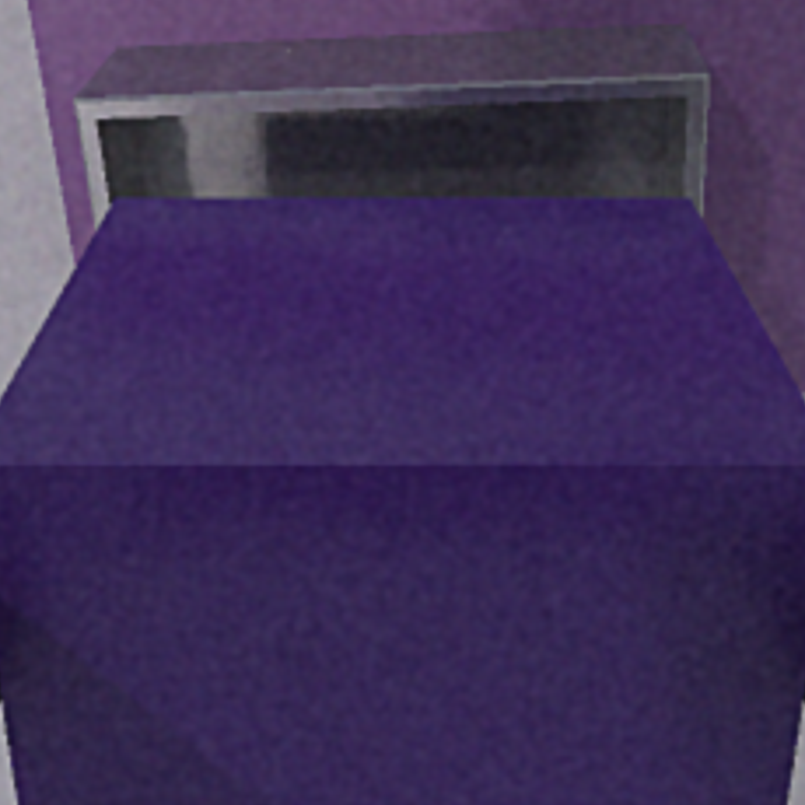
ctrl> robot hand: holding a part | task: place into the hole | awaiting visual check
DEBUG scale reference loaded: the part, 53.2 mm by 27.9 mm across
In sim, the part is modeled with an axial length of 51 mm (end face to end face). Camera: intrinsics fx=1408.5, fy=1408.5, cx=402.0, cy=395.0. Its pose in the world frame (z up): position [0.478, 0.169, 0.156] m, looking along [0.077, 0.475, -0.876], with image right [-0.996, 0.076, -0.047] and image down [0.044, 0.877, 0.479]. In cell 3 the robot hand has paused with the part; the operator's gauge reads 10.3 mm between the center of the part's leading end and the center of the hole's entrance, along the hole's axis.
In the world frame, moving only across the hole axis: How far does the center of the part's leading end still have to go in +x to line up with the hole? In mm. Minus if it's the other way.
0.8

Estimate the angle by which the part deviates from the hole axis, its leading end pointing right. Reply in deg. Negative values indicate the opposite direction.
-2

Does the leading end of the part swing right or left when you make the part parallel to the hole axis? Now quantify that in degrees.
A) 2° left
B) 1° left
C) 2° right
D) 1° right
C

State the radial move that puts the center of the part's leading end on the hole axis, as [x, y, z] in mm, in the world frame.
[0.8, -3.3, 0.0]

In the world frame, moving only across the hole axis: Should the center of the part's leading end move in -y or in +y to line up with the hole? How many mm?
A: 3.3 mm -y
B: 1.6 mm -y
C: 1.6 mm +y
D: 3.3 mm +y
A

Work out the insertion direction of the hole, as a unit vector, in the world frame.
[0.00, 0.00, -1.00]

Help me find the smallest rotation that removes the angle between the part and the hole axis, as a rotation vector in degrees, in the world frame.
[-2, 3, 0]

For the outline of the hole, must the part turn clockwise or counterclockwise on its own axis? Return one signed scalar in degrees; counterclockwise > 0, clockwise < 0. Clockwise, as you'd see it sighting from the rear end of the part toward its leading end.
3

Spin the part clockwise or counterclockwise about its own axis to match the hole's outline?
counterclockwise

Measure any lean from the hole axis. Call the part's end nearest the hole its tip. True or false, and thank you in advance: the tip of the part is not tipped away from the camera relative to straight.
False

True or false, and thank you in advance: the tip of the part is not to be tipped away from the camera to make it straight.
True

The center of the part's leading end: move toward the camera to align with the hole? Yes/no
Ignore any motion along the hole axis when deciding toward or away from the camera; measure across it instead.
yes

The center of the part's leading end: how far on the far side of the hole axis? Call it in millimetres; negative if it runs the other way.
3.1

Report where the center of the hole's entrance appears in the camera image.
[396, 261]

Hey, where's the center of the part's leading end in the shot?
[402, 334]

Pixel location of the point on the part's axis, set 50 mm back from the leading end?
[402, 644]

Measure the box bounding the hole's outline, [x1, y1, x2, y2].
[95, 95, 688, 406]

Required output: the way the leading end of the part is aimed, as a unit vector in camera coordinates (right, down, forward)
[0.00, -0.44, 0.90]

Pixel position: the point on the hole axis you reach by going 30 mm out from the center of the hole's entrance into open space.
[378, 402]

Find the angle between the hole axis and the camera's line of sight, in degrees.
23°

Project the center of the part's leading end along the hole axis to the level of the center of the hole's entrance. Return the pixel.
[407, 290]
